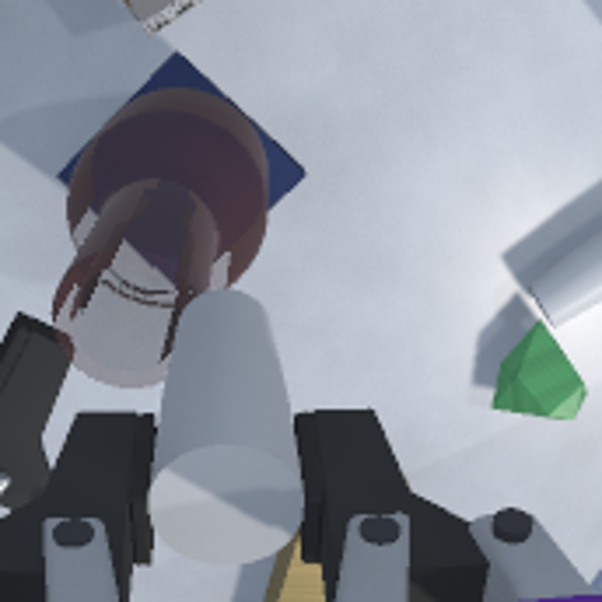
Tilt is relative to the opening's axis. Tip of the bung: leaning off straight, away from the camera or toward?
Toward
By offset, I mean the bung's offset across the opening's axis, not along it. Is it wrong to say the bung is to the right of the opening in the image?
No
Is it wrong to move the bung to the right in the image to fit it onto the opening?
Yes
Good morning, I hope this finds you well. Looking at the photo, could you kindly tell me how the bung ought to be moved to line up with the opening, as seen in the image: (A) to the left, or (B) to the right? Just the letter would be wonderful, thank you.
A
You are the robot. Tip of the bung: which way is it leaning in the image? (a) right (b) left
b
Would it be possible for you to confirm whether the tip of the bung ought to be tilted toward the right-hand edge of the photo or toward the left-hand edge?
It ought to be tilted toward the right-hand edge.
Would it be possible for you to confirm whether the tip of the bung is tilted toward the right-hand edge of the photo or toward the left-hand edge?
It is tilted toward the left-hand edge.
